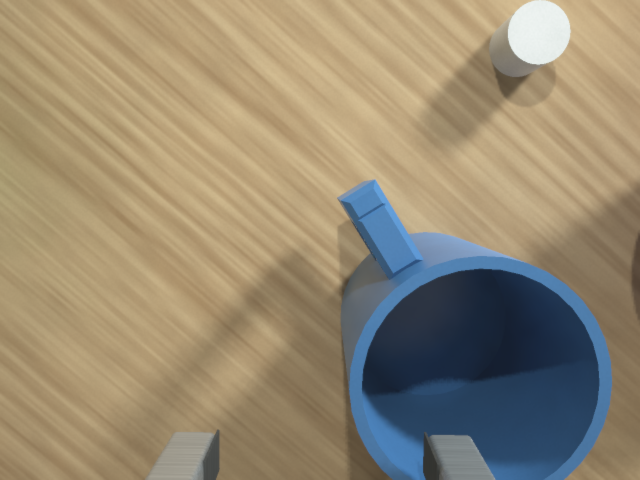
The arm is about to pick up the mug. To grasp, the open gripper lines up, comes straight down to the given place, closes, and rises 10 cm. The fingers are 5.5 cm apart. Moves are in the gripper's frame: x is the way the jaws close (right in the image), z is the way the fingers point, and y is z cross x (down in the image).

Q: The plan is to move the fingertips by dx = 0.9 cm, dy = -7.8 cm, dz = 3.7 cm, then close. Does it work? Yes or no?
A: No

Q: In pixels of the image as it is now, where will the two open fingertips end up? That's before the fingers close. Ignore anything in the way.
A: (268, 163) and (438, 165)

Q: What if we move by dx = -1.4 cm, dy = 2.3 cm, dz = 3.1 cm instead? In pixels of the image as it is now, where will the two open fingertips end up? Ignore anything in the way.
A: (193, 471) and (360, 473)

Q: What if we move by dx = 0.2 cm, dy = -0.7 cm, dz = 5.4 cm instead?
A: (254, 361) and (403, 363)

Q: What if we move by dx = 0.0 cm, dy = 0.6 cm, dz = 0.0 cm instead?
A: (219, 470) and (422, 473)

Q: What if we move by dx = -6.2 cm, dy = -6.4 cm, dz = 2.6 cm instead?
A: (33, 207) and (211, 209)

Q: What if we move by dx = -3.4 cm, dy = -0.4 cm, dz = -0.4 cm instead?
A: (86, 441) and (295, 444)
